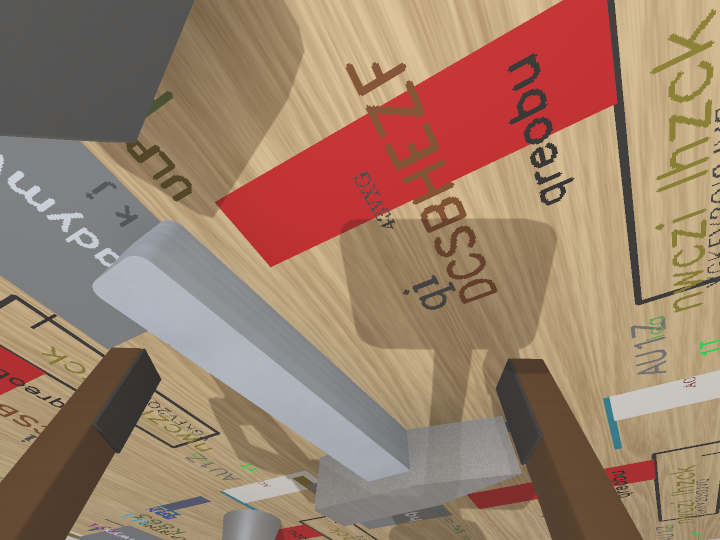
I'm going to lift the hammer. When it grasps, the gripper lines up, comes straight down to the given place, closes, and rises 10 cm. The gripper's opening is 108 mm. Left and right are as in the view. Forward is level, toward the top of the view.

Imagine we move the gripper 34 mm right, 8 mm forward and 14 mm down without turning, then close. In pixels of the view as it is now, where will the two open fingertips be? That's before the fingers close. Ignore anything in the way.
(267, 315) and (596, 323)

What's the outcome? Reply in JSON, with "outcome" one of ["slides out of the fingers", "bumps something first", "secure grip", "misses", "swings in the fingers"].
{"outcome": "bumps something first"}

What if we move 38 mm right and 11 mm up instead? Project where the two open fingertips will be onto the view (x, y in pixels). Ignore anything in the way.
(266, 399) and (648, 409)

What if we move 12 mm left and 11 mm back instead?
(129, 384) and (456, 393)

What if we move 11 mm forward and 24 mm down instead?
(177, 288) and (487, 296)
